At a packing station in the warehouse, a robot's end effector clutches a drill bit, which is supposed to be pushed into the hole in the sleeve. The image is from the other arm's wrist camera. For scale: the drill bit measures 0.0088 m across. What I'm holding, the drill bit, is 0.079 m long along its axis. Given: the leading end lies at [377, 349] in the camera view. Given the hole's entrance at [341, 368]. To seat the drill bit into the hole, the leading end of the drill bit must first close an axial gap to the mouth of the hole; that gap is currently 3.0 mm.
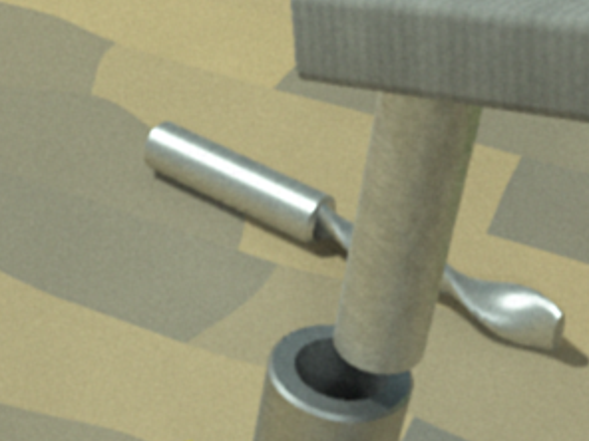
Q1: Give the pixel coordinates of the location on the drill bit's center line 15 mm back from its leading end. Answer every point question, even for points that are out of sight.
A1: [404, 224]
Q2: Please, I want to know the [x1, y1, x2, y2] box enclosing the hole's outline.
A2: [294, 338, 388, 401]
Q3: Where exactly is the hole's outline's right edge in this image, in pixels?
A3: [388, 379]
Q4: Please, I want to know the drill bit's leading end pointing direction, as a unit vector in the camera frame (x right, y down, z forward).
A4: [-0.12, 0.77, 0.63]
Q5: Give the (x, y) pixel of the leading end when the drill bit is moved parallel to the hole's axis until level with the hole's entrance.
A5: [371, 373]
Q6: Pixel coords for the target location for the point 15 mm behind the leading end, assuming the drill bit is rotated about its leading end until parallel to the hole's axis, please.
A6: [408, 221]
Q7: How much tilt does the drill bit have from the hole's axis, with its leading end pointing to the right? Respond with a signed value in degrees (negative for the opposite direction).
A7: 1
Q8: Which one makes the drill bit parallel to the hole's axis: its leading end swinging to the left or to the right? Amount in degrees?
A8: left, 1 degree
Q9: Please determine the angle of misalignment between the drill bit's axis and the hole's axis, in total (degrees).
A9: 3 degrees
